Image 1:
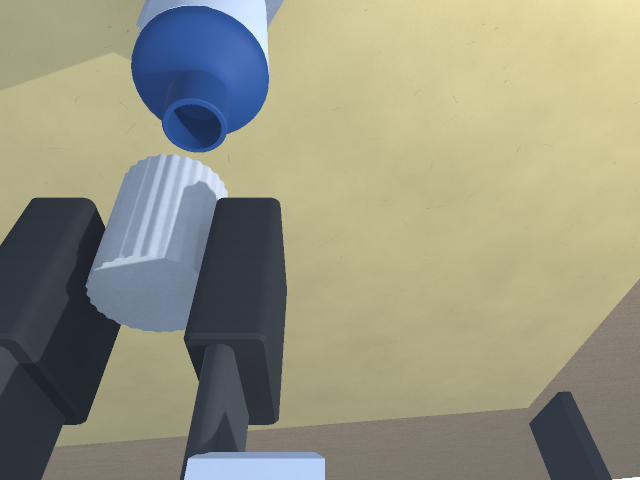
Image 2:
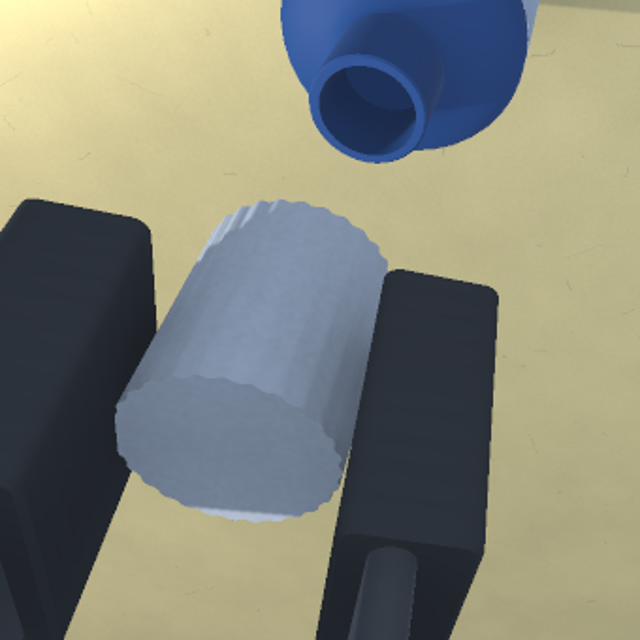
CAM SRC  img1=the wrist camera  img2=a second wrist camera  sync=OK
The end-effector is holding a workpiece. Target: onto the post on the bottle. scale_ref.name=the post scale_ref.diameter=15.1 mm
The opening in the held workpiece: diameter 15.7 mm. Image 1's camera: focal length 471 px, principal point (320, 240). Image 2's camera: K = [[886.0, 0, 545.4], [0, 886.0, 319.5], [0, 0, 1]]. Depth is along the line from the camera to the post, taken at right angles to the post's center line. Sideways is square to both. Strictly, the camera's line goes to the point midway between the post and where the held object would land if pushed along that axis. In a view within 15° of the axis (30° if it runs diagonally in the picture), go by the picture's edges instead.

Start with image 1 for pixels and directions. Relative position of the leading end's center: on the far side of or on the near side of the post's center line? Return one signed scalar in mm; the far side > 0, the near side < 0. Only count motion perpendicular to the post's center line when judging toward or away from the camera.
-3.9
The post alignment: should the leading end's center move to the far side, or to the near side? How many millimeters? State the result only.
far side, 3.9 mm
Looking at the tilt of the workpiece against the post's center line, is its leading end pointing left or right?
right
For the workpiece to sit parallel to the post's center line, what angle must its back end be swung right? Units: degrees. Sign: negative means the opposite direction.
2
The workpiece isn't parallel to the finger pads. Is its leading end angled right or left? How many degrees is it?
left, 4°
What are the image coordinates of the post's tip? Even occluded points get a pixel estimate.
(194, 127)
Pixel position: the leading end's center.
(176, 195)
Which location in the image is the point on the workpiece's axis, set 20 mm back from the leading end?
(157, 278)
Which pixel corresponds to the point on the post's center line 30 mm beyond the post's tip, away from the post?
(181, 216)
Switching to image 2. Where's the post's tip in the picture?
(367, 112)
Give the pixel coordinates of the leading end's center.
(301, 276)
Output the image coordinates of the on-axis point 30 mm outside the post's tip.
(298, 252)
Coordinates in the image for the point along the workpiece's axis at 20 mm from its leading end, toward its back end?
(242, 420)
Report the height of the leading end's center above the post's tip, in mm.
28.6 mm
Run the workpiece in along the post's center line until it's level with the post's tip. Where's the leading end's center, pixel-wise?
(365, 141)
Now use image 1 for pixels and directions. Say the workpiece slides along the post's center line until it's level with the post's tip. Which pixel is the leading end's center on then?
(190, 112)
